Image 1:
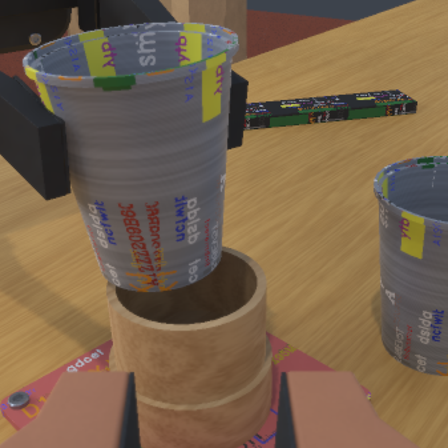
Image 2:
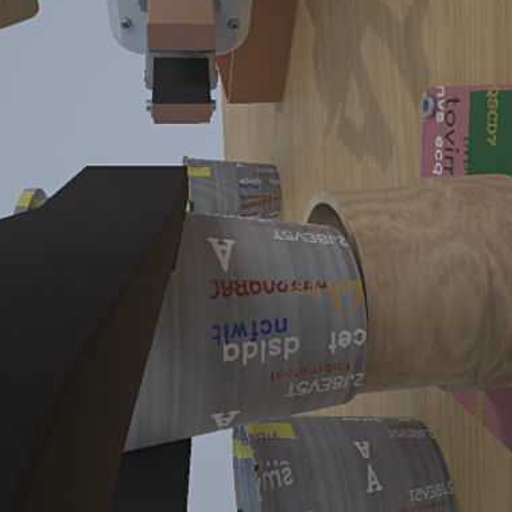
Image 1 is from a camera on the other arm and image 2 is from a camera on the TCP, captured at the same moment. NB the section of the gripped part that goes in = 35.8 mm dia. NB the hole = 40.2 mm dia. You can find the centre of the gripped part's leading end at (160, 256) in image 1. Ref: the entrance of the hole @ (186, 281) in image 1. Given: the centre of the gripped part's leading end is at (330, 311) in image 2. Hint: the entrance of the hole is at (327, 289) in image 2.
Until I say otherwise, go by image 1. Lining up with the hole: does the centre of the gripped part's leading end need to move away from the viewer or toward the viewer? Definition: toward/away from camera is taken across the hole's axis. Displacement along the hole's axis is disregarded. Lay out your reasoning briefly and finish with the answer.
Image 1: leading end at (160, 256), hole at (186, 281)
Image 2: leading end at (330, 311), hole at (327, 289)
Let g be the gap along the axis, d the offset away from image 1's camera, and s the offset to the right in image 1
s ≈ -6.9 mm
In image 1 it looks 7.8 mm out along the axis: 0.84 g + 0.54 d + 0.01 s = 7.8
In image 2 it looks 4.5 mm across the axis (down is positive): 0.86 d + 0.5 s = 4.5
Solving: g = 3.4 mm, d = 9.2 mm
So: toward
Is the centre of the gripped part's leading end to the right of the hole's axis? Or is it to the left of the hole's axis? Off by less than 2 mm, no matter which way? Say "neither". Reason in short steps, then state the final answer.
Leading end at (160, 256), hole at (186, 281)
Gap along the axis ≈ 3.4 mm
Pushed straight in, it lands at (161, 266)
Its miss has a component of 23.7 px to the left
Scale that way ≈ 3.46 px/mm
Offset = 23.7 / 3.46 = 6.8 mm
So: left
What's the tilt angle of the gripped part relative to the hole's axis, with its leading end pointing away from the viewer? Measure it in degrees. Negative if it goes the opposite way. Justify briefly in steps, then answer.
If it were straight, the gripped part would be seen about 60° from end-on
It's seen about 59° from end-on
Its tail end leans 60 - 59 = 1° toward the viewer, so its leading end points away from the viewer
So: 1
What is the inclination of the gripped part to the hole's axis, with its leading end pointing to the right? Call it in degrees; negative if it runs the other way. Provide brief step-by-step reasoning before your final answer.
Leading end at (160, 256)
50 mm back along its center line: (137, 88)
If it were straight, that would be at (146, 86)
The difference has a component of 9.7 px to the left
At about 3.96 px/mm, that's 9.7 / 3.96 = 2.4 mm
Its tail end leans asin(2.4 / 50) = 3° that way, so its leading end points to the right
So: 3
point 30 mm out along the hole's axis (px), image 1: (180, 184)
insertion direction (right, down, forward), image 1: [0.03, 0.87, 0.50]
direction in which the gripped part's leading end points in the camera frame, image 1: [0.08, 0.85, 0.51]
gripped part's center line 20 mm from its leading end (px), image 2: (236, 316)
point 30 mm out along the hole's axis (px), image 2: (198, 300)
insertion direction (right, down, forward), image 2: [0.99, -0.04, 0.15]
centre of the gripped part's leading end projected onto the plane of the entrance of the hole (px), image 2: (346, 310)
